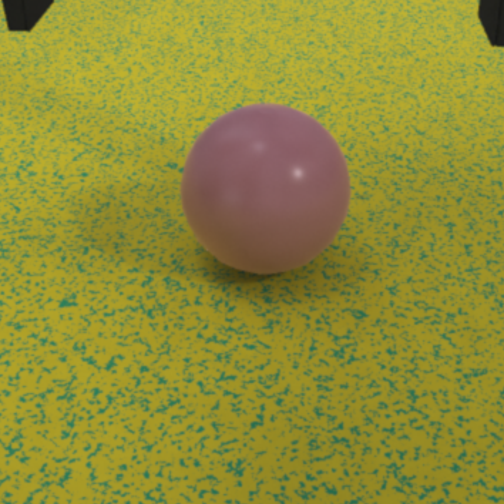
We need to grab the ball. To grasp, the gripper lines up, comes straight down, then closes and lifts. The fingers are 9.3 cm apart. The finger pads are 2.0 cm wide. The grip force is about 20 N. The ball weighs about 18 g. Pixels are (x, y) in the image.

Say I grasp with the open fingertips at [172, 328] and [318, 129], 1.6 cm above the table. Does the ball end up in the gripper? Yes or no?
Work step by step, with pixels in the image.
Way in: clear.
The fingers overlap it by 2.3 cm from their tips.
Width at the pads: 3.7 cm
Once gripped, the pads press on it head-on.
Weight: about 18 g
Center of mass: [266, 188], 0.1 cm horizontally from the middle of where it's gripped
The pads can hold that.
Answer: Yes
